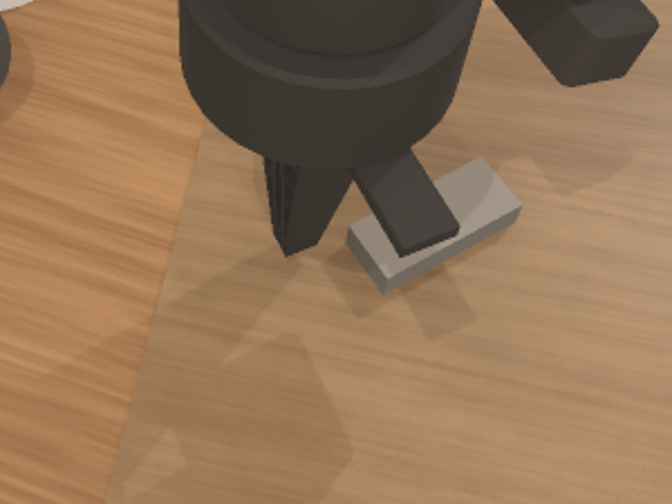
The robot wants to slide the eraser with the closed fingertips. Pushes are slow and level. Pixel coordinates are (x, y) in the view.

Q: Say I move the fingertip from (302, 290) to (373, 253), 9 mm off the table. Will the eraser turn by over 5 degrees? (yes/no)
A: no
